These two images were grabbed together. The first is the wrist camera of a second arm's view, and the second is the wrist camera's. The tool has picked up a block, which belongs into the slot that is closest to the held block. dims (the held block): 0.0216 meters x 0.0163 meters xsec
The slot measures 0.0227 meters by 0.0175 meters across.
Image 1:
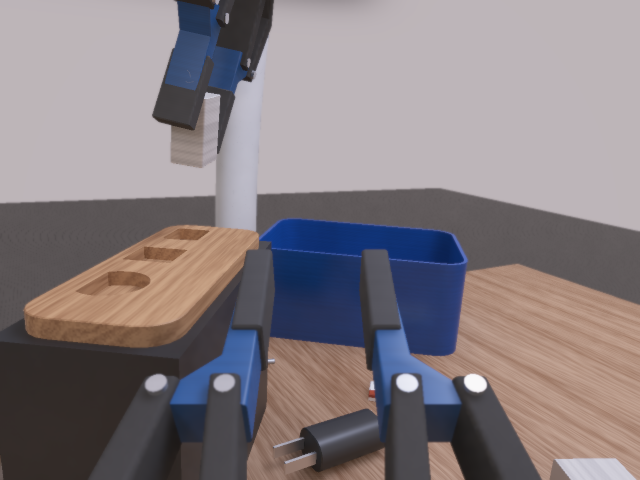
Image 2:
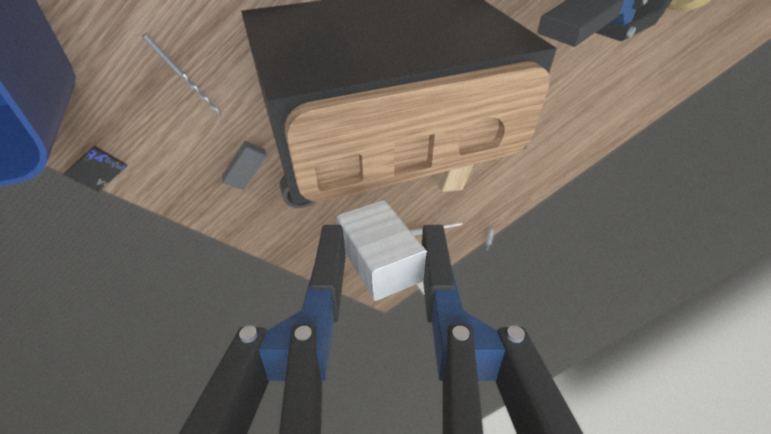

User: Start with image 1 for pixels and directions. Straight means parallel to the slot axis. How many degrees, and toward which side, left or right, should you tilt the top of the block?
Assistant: 3 degrees, left
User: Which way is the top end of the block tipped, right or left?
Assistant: It's tipped right.
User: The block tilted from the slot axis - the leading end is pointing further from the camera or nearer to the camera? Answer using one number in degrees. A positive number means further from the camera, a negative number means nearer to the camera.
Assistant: +9
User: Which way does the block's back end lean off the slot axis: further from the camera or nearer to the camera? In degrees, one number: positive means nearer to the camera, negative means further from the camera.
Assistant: +9
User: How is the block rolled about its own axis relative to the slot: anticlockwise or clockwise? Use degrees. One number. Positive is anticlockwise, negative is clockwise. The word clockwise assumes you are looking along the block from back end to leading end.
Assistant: -2
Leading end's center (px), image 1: [194, 160]
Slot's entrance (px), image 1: [187, 234]
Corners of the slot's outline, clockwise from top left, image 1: [161, 238], [179, 228], [210, 230], [196, 241]
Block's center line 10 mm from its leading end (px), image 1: [194, 140]
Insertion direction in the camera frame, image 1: [-0.05, 0.97, 0.25]
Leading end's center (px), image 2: [362, 222]
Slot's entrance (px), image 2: [340, 172]
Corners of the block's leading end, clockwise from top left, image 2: [336, 215], [386, 199], [386, 229], [339, 245]
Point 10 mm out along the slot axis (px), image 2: [345, 186]
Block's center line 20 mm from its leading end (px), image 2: [384, 254]
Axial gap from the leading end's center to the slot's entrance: 38 mm
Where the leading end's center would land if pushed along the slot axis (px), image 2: [338, 166]
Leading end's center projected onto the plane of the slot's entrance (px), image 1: [194, 234]
